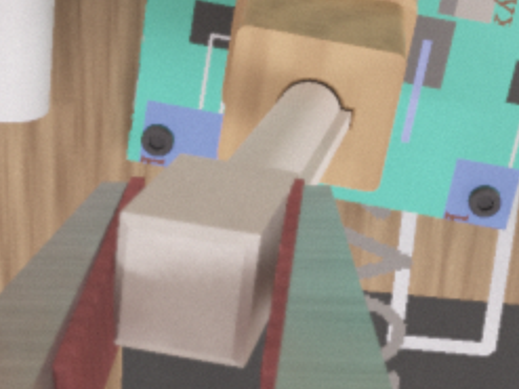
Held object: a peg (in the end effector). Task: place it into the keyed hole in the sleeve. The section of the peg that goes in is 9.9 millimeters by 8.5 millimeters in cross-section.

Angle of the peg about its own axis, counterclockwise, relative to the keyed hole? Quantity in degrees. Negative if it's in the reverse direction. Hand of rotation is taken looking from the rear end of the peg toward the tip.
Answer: 4
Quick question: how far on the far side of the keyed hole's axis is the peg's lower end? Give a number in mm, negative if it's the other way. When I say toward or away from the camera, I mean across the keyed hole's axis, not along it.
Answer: 0.0
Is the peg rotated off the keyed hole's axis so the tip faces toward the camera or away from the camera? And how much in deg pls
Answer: away, 8°
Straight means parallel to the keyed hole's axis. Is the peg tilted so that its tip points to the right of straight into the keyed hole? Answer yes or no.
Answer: yes
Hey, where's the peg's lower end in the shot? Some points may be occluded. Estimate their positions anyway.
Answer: [309, 112]
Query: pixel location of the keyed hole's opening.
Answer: [309, 110]
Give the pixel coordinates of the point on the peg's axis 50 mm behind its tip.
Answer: [241, 208]
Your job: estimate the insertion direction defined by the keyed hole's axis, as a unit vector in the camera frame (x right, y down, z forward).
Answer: [0.07, -0.45, 0.89]
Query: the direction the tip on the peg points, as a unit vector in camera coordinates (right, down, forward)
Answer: [0.16, -0.31, 0.94]
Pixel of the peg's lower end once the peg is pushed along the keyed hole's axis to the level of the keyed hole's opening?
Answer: [309, 110]
